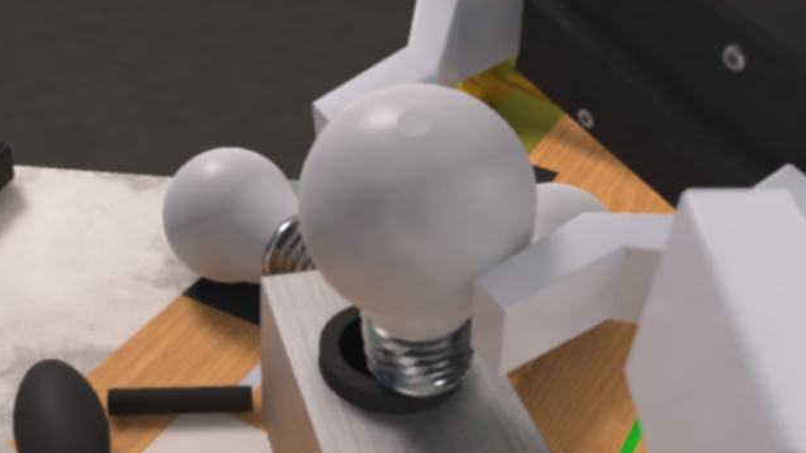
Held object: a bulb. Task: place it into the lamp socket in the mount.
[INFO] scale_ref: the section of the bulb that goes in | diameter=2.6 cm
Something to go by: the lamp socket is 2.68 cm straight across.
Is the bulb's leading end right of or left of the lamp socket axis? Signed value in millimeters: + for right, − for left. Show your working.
Bottom at (419, 350), lamp socket at (393, 345)
Gap along the axis ≈ 4.7 mm
Pushed straight in, it lands at (418, 365)
Its miss has a component of 27.1 px right
Scale that way ≈ 4.18 px/mm
Offset = 27.1 / 4.18 = 6.5 mm
So: 6.5

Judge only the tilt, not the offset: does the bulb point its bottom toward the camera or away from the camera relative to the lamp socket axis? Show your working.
If it were straight, the bulb would be seen about 50° from end-on
It's seen about 31° from end-on
Its top leans 50 - 31 = 19° toward the camera, so its bottom points away from the camera
So: away

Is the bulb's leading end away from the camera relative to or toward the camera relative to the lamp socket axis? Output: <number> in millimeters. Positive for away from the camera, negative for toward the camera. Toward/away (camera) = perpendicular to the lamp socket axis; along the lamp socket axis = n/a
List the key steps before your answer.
Bottom at (419, 350), lamp socket at (393, 345)
Gap along the axis ≈ 4.7 mm
Pushed straight in, it lands at (418, 365)
Its miss has a component of 17.7 px toward the camera
Scale that way ≈ 2.73 px/mm
Offset = 17.7 / 2.73 = 6.5 mm
So: -6.5

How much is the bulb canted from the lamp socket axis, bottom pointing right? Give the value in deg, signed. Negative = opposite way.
4

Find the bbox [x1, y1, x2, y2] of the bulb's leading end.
[370, 309, 470, 394]

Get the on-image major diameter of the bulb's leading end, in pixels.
100

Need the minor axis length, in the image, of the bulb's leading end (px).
86

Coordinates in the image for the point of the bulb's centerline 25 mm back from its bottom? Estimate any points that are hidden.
(418, 290)

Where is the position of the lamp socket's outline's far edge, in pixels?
(396, 311)

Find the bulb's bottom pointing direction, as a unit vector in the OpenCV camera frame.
[0.09, 0.59, 0.80]

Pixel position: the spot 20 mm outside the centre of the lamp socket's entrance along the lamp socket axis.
(398, 279)

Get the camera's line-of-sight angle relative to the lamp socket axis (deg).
50

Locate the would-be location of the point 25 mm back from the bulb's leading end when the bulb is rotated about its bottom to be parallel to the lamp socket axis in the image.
(429, 264)
